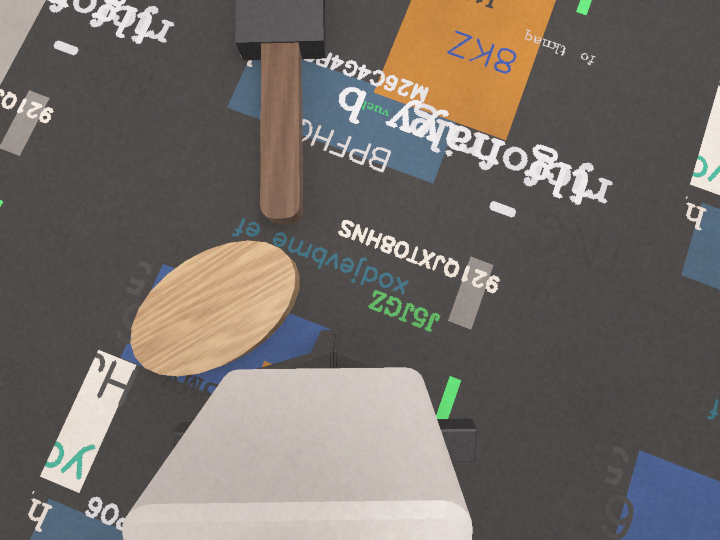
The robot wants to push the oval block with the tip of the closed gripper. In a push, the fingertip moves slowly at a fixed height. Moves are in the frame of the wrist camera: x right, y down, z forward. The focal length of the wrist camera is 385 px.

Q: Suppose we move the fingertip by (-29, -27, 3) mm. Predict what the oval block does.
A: It slides, and turns counterclockwise by about 20° (seen from above).
